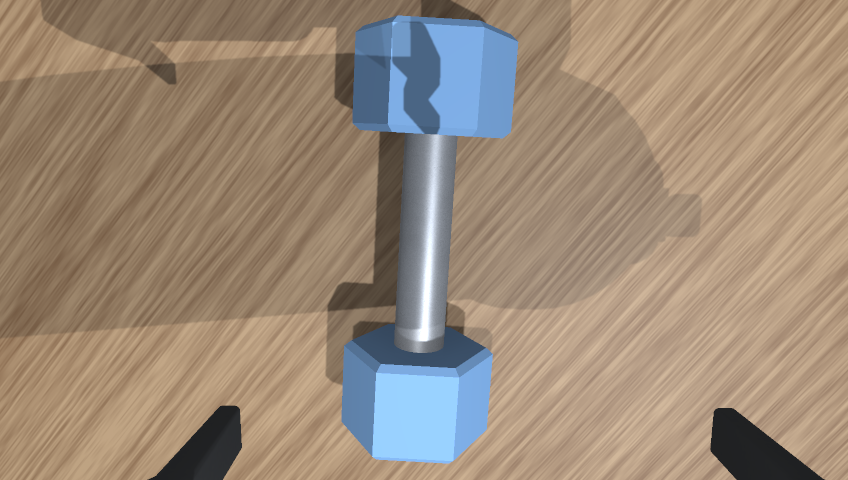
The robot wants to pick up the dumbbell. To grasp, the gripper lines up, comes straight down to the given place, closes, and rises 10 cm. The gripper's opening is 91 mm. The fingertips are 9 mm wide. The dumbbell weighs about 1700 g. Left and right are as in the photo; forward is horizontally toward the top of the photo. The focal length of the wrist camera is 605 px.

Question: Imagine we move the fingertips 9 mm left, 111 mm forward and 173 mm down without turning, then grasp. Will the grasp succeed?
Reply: No.

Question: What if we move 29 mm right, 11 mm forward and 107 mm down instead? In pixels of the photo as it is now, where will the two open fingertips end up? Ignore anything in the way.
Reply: (408, 258) and (658, 259)
